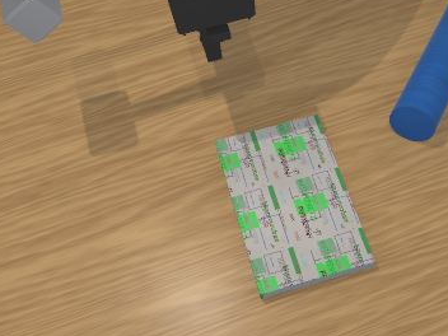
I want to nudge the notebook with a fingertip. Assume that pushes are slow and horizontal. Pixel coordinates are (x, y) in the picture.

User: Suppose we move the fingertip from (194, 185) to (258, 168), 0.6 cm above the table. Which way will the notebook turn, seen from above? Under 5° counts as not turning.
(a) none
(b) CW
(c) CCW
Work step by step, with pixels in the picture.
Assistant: In the picture, it goes mostly right.
The center of mass is at (290, 201).
The push's line passes above the center of mass.
Pushing right, above the center of mass, turns it clockwise.
Answer: b
